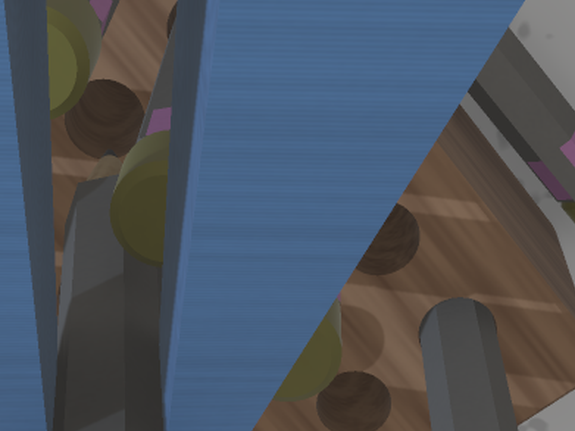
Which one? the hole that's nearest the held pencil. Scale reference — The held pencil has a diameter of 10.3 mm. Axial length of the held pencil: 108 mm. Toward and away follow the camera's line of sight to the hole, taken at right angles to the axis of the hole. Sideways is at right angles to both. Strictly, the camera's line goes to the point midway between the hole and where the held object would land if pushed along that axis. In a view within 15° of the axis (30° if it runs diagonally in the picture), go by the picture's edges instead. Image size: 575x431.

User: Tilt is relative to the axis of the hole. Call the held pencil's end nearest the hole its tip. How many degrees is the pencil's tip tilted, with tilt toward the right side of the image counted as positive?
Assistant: -6°
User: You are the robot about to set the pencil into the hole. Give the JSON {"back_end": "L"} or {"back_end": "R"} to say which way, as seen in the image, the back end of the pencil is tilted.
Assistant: {"back_end": "R"}
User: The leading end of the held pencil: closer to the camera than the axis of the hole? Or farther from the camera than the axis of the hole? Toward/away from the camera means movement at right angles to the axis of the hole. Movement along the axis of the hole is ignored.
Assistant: Closer
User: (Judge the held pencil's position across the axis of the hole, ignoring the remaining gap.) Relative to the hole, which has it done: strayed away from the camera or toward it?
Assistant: toward
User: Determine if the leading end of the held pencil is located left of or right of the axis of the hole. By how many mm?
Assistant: Right, 2.1 mm
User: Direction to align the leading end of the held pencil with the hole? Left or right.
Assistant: Left
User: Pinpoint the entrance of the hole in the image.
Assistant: (104, 119)
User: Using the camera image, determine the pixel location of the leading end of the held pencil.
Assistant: (109, 153)
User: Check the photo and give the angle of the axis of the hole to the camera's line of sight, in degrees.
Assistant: 19°
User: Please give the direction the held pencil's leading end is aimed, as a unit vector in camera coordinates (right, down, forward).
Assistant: [-0.01, -0.56, 0.83]
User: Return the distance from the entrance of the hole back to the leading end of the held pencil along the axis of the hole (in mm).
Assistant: 13.1 mm
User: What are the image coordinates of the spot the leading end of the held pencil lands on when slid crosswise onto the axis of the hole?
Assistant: (92, 152)
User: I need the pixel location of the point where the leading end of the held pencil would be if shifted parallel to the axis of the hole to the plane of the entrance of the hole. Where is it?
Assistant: (121, 120)
